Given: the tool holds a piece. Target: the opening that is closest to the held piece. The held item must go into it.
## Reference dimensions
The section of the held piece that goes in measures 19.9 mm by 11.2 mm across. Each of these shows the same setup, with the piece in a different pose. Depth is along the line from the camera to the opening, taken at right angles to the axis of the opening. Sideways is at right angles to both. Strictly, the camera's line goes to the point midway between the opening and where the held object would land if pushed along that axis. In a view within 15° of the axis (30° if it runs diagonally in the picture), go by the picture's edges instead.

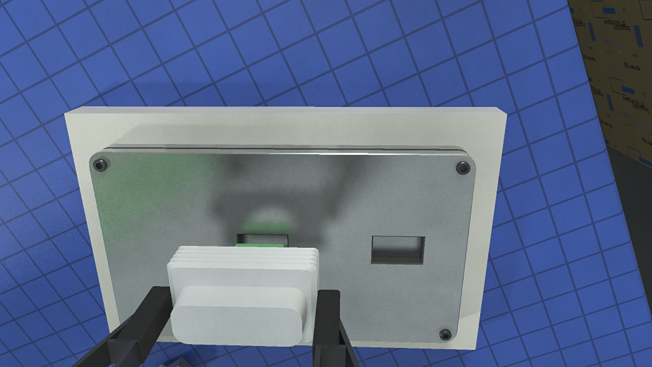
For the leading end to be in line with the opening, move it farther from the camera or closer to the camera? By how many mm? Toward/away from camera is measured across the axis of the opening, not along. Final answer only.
0 mm
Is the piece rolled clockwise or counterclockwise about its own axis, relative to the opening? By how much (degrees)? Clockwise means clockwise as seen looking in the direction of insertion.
0 deg
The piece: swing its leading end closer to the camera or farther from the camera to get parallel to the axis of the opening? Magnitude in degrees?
0 deg
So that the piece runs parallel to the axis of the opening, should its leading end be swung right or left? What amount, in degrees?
0 deg
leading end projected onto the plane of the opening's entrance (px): x=263, y=248

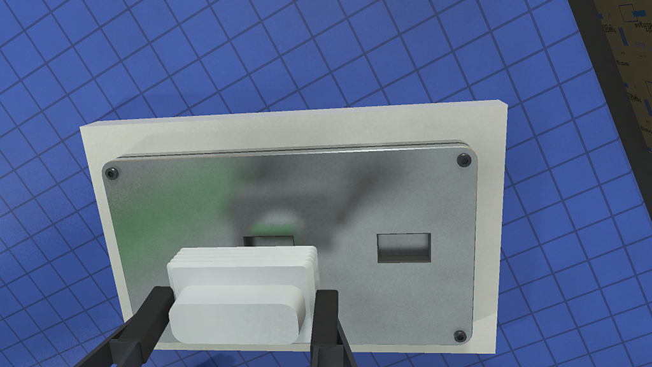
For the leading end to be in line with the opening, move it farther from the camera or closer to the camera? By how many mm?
0 mm
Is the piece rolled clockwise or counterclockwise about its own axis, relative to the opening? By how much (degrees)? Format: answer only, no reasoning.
0 deg
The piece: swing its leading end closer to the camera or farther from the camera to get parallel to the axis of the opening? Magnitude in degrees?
0 deg
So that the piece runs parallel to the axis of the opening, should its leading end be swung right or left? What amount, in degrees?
0 deg
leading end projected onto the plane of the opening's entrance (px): x=269, y=250

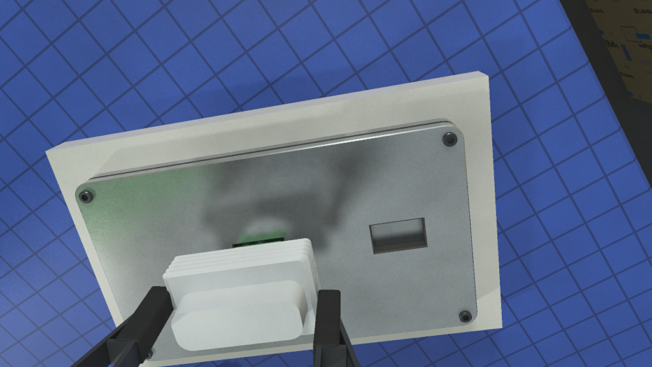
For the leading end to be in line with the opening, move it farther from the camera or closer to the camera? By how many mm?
0 mm
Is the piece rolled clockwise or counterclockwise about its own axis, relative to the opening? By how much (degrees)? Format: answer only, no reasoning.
0 deg
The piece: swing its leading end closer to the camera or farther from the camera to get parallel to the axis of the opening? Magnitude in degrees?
0 deg
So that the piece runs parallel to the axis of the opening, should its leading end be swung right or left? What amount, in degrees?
0 deg
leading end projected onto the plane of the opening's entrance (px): x=261, y=254

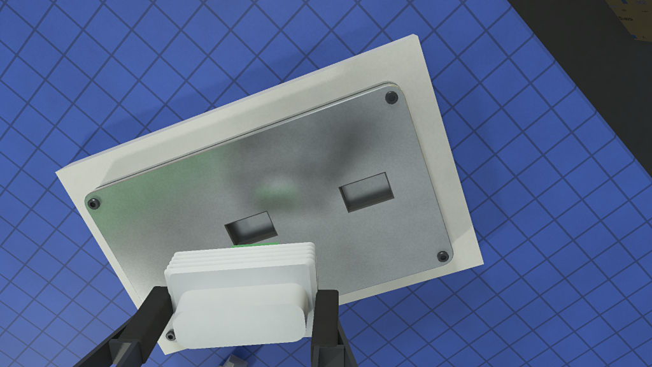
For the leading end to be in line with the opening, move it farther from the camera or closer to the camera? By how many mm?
5 mm farther
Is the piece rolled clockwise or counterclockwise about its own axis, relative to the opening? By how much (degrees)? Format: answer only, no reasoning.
16 deg clockwise
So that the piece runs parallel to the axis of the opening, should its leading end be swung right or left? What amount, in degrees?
3 deg right
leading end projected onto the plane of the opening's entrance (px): x=267, y=227

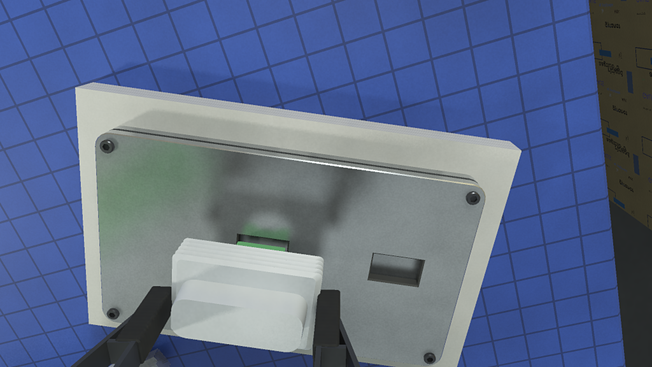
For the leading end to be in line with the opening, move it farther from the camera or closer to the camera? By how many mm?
0 mm
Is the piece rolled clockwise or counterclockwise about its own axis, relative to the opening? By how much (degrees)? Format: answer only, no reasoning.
0 deg
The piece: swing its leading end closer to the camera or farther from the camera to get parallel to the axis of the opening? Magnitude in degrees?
0 deg
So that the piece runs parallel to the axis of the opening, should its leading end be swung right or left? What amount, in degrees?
0 deg
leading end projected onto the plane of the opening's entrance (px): x=262, y=252

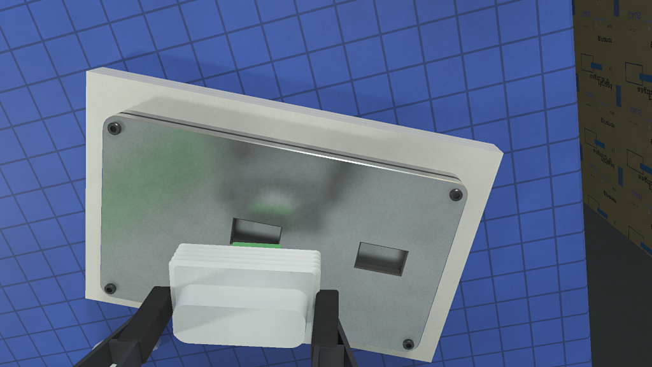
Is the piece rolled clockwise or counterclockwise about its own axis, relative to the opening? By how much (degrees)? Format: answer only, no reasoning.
7 deg counterclockwise
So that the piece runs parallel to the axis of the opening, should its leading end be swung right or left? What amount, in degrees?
3 deg right
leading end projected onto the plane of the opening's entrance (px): x=263, y=237

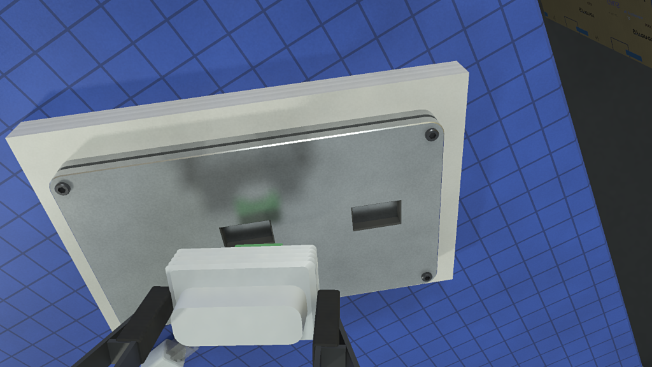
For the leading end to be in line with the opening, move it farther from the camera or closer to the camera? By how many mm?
0 mm
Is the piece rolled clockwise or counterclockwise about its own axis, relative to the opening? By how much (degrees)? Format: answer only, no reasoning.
3 deg clockwise
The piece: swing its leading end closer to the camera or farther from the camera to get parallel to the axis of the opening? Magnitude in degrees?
12 deg closer
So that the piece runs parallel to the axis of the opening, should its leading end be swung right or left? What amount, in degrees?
10 deg left
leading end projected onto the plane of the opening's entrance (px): x=260, y=236

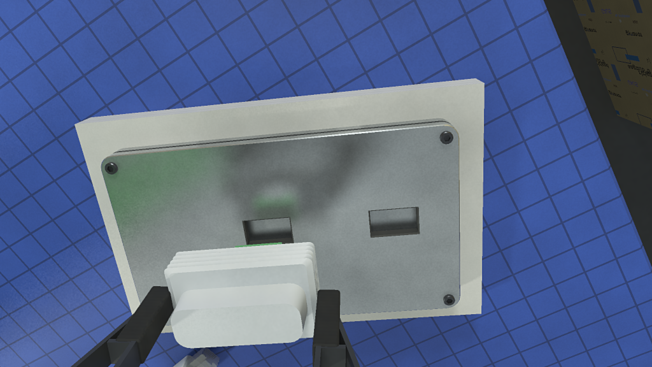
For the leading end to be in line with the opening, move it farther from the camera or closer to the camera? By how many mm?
0 mm
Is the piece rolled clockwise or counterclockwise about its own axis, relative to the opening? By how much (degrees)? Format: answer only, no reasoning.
0 deg
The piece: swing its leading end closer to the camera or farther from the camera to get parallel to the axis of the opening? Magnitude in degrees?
0 deg
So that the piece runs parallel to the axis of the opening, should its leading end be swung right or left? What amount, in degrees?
0 deg
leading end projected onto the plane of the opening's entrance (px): x=268, y=233
